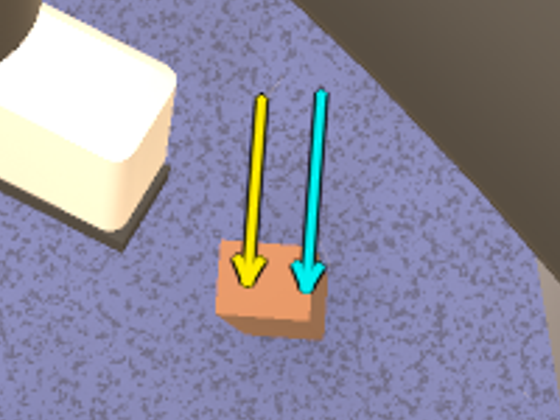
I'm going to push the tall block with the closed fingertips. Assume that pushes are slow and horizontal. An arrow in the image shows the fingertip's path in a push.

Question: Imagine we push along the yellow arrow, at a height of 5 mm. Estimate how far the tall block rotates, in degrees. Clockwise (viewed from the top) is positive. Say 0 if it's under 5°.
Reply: -18
